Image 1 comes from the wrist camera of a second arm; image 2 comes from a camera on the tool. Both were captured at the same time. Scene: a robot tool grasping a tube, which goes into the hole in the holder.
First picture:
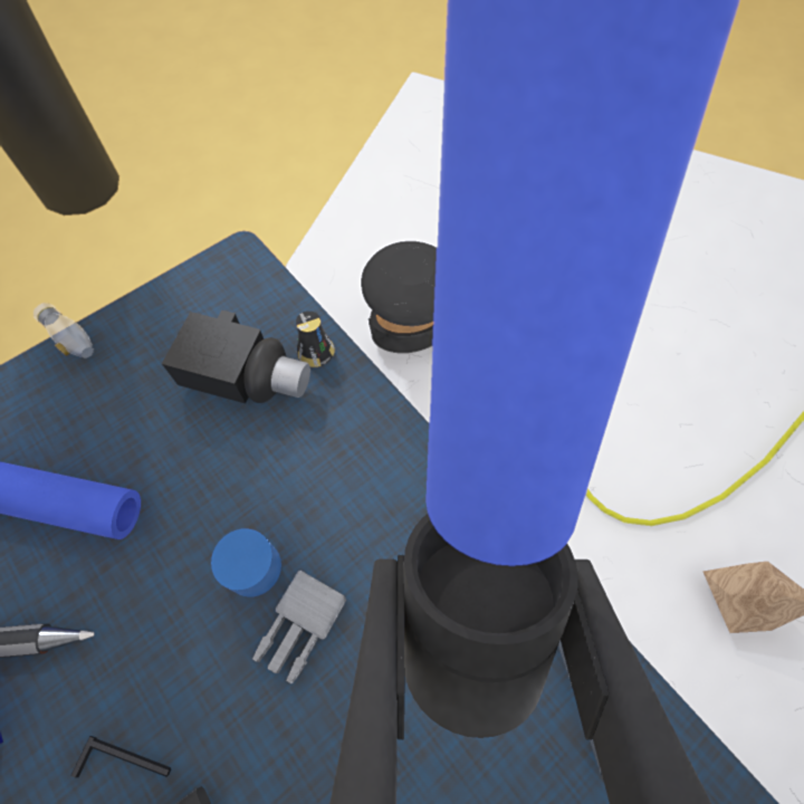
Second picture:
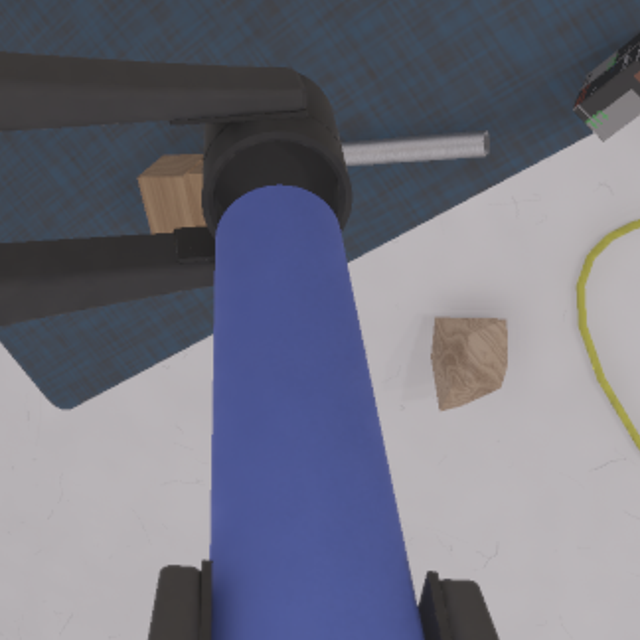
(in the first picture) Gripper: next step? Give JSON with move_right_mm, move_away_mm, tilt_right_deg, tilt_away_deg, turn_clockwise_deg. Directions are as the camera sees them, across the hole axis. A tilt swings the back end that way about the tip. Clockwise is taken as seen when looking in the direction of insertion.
{"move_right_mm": -0.2, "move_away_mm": 0.5, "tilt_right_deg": 0, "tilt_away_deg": 0, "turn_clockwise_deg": 0}
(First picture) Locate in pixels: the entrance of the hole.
(489, 561)
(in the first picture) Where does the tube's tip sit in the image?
(500, 501)
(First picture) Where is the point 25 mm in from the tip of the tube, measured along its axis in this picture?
(519, 393)
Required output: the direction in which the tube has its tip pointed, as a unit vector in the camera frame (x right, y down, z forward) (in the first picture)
[0.00, 0.77, 0.64]
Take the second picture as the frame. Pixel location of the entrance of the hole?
(276, 201)
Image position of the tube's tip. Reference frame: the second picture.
(278, 241)
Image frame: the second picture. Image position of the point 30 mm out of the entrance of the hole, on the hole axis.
(283, 267)
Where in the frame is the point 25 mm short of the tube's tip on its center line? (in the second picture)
(283, 304)
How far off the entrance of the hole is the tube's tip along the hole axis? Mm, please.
19.2 mm
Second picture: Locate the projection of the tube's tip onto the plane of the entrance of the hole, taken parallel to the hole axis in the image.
(274, 201)
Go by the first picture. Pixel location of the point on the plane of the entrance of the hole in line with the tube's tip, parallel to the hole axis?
(490, 563)
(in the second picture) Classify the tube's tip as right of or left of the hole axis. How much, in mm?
0.5 mm left
